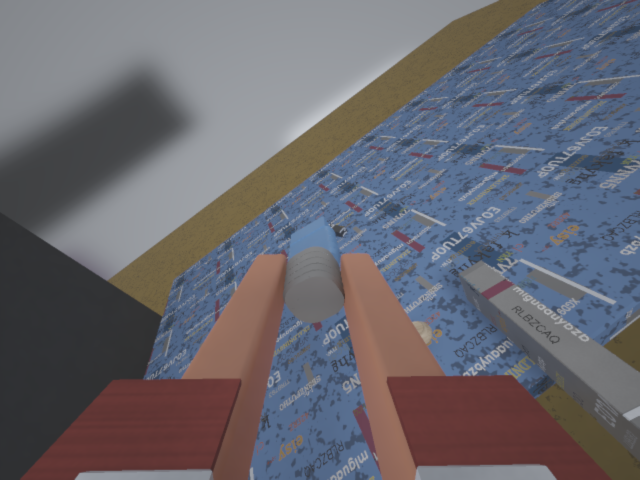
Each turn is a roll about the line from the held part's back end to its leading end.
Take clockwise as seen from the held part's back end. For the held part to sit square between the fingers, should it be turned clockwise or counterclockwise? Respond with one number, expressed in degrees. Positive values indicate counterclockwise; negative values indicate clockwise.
-31

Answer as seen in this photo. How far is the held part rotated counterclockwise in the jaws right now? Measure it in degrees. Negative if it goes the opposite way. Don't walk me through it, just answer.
31

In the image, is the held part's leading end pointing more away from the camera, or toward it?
away

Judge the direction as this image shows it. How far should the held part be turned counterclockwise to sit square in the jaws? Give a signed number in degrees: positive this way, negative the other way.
-31

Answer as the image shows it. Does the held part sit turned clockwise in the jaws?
no
